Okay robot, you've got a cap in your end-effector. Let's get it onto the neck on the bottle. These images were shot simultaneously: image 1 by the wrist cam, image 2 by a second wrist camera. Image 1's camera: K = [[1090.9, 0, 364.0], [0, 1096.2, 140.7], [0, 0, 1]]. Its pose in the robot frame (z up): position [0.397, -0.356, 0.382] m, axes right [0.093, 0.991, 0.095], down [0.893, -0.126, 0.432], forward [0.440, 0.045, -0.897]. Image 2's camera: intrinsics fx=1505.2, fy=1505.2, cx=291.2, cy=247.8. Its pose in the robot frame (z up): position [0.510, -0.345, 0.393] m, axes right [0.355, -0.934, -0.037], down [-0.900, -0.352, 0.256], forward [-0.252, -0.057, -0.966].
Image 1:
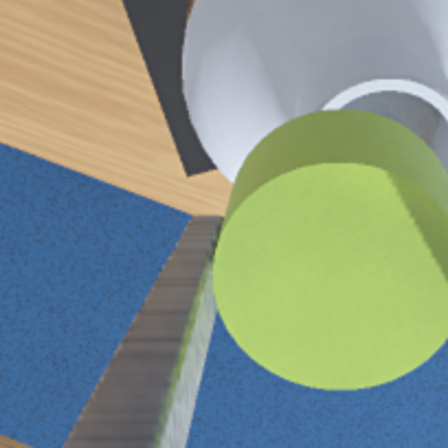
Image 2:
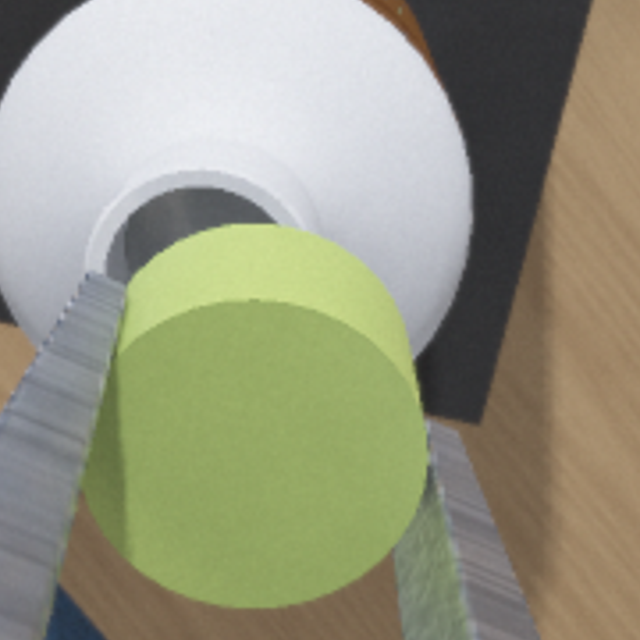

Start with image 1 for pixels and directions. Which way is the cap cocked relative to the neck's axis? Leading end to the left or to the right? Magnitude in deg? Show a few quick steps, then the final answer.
Leading end at (342, 214)
10 mm back along its center line: (341, 251)
If it were straight, that would be at (348, 256)
The difference has a component of 6.2 px to the left
At about 8.6 px/mm, that's 6.2 / 8.6 = 0.7 mm
Its back end leans asin(0.7 / 10) = 4° that way, so its leading end points to the right
Final answer: 4° right
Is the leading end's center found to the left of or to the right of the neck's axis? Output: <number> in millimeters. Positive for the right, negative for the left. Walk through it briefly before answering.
Leading end at (342, 214), neck at (386, 156)
Gap along the axis ≈ 15.9 mm
Pushed straight on, it lands at (333, 157)
Its miss has a component of 51.9 px to the left
Scale that way ≈ 7.24 px/mm
Offset = 51.9 / 7.24 = 7.2 mm
Final answer: -7.2
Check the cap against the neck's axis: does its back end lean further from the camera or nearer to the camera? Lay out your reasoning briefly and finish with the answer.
Leading end at (342, 214)
10 mm back along its center line: (341, 251)
If it were straight, that would be at (348, 256)
The difference has a component of 6.9 px nearer to the camera
At about 7.37 px/mm, that's 6.9 / 7.37 = 0.9 mm
Its back end leans asin(0.9 / 10) = 5° that way, so its leading end points further from the camera
Final answer: nearer
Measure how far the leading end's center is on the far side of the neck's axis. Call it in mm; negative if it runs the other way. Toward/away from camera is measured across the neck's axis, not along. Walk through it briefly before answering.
Image 1: leading end at (342, 214), neck at (386, 156)
Image 2: leading end at (256, 367), neck at (201, 281)
Let g be the gap along the axis, d the offset away from image 1's camera, and s the offset to the right in image 1
s ≈ -7.2 mm
In image 1 it looks 5.7 mm out along the axis: 0.46 g + 0.89 d + 0.05 s = 5.7
In image 2 it looks 5.7 mm out along the axis: 0.29 g - 0.95 d + 0.05 s = 5.7
Solving: g = 16.0 mm, d = -1.5 mm
Final answer: -1.5
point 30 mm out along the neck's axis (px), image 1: (415, 274)
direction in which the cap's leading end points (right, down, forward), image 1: [-0.01, -0.36, 0.93]
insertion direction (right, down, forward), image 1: [-0.10, -0.43, 0.90]
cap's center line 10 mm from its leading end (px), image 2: (254, 418)
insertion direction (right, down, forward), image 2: [0.04, -0.26, 0.97]
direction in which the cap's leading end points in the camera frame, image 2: [-0.01, -0.36, 0.93]
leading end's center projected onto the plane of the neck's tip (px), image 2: (265, 314)
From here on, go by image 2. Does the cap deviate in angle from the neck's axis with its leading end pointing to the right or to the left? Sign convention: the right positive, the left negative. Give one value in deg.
-4
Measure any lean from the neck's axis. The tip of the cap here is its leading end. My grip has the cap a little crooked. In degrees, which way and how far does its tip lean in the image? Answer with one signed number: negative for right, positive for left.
4°
